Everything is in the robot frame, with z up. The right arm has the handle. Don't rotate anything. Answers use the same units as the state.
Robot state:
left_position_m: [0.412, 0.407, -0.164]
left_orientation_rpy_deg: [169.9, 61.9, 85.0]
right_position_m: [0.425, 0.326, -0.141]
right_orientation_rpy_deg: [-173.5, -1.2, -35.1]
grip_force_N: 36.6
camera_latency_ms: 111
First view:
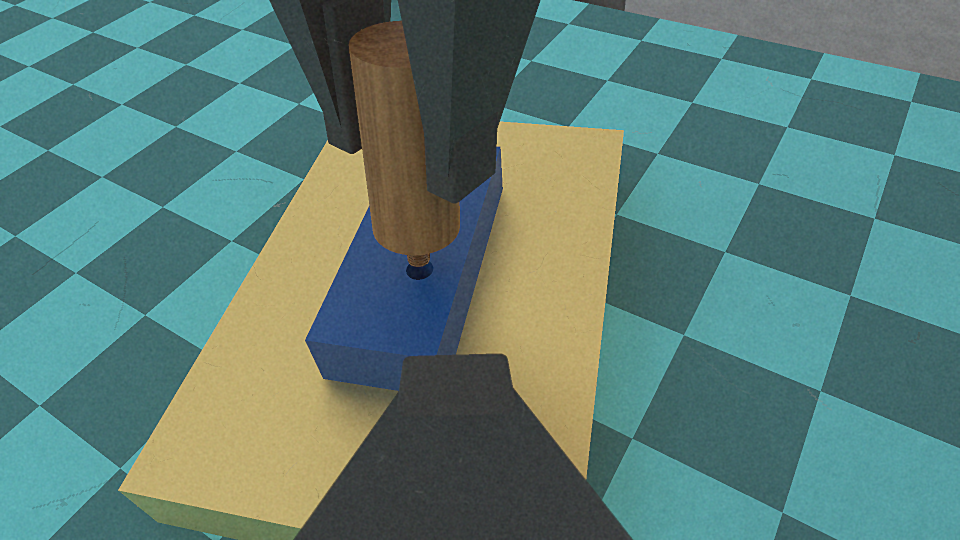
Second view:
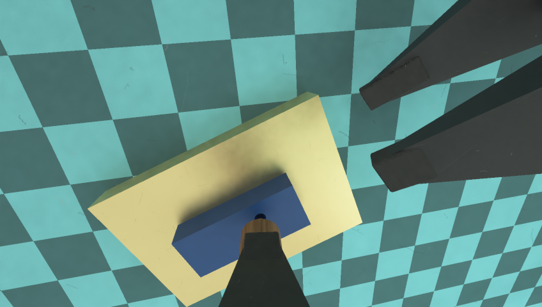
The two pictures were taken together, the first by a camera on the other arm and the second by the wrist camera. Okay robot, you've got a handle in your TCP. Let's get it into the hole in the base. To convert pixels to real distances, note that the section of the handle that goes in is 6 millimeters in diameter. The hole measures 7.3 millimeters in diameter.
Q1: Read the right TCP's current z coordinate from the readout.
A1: -0.141

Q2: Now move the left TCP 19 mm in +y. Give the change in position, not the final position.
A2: [0.000, 0.019, 0.000]

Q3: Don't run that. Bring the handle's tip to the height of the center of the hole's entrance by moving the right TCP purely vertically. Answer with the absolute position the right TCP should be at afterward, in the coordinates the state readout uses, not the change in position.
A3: [0.425, 0.326, -0.145]
